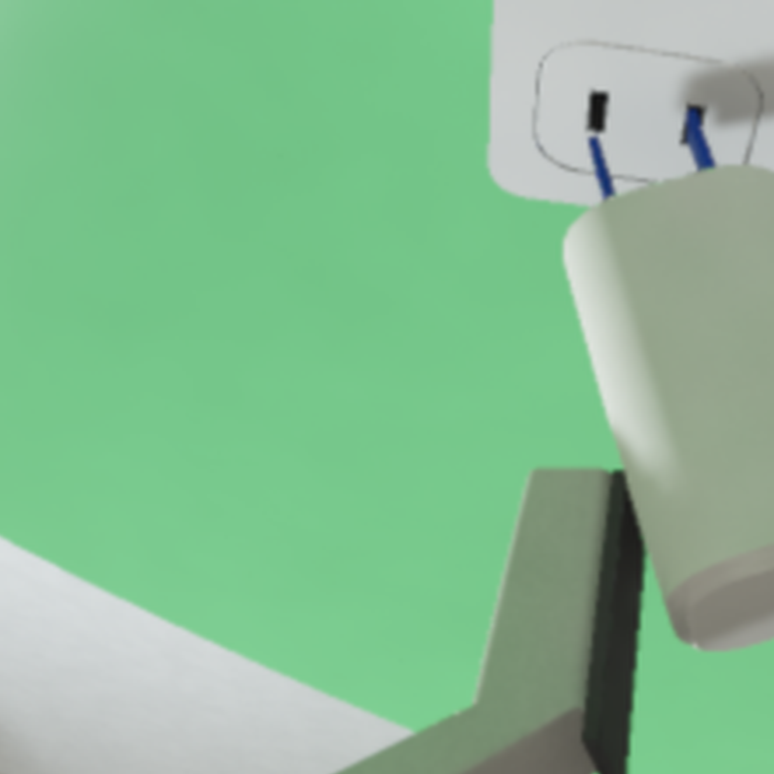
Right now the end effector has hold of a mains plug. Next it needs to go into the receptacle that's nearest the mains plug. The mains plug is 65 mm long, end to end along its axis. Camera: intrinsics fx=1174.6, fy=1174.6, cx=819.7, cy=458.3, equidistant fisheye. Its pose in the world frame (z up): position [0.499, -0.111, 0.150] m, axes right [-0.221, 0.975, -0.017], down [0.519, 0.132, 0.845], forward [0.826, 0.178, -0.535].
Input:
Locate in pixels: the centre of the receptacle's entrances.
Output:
(645, 118)

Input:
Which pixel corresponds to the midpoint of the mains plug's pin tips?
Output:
(643, 137)

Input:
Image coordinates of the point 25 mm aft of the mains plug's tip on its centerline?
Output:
(695, 288)

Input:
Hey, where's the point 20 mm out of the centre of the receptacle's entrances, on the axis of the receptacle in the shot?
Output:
(626, 228)

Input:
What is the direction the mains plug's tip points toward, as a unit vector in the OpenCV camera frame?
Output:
[-0.32, -0.86, 0.40]

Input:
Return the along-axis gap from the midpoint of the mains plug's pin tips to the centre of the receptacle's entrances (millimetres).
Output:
4.0

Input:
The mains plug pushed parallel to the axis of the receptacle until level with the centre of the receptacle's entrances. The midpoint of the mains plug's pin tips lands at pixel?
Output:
(646, 117)

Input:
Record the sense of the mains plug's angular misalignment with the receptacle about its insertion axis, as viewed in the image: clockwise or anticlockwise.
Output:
anticlockwise

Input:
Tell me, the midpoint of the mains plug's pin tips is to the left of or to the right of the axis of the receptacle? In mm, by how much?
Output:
0.1 mm right

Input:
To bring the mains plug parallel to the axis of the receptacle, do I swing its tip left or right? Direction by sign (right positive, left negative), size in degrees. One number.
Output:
21

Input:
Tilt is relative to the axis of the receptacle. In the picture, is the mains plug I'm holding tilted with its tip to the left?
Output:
Yes

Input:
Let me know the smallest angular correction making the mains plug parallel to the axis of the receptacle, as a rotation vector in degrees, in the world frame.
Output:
[21, -2, 0]

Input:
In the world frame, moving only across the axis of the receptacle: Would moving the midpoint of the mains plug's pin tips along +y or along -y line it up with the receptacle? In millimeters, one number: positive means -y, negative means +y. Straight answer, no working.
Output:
0.2

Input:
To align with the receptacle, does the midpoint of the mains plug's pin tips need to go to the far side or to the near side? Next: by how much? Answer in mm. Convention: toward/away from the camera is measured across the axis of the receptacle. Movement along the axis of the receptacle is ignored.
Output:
0.3 mm to the far side

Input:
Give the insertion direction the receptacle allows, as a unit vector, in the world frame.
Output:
[0.00, 0.00, -1.00]

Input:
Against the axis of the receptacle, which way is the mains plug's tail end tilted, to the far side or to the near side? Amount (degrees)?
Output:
2° to the far side

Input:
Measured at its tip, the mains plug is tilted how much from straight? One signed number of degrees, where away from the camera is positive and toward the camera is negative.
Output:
-2°

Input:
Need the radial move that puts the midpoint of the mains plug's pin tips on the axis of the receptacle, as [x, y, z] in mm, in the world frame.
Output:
[0.3, -0.2, 0.0]

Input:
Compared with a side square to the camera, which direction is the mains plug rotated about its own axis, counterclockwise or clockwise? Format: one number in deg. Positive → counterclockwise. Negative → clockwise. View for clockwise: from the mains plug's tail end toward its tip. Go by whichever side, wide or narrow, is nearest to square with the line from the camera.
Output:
-6
